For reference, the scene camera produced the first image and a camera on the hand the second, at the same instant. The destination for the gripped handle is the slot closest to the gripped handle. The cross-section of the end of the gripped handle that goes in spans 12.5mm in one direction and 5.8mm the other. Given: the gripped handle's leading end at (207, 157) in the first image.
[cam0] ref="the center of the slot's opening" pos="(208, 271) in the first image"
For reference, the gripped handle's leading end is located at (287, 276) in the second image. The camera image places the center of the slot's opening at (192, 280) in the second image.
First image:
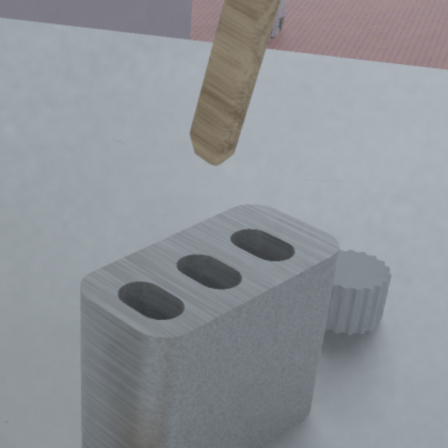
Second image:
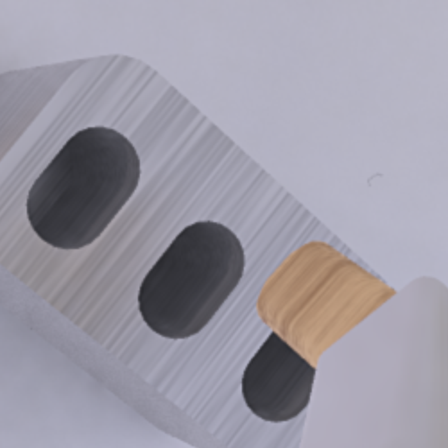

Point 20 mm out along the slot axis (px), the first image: (214, 199)
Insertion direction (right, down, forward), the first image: [0.04, 0.82, 0.58]
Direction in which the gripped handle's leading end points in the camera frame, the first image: [-0.12, 0.75, 0.66]
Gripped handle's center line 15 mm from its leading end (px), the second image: (326, 307)
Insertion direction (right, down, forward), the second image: [-0.46, -0.14, 0.88]
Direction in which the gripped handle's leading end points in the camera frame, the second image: [-0.39, -0.32, 0.86]
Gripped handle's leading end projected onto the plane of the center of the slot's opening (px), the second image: (207, 261)
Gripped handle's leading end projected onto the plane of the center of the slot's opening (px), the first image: (199, 265)

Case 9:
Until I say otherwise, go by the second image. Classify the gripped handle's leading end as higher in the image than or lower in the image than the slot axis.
Higher

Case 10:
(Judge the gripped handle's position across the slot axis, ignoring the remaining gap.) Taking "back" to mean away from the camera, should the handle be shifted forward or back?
forward

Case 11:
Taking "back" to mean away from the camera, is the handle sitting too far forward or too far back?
too far back

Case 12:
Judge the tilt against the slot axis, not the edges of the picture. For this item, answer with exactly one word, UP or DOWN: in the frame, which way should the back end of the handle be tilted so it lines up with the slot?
UP

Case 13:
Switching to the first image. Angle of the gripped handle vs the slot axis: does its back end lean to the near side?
Yes
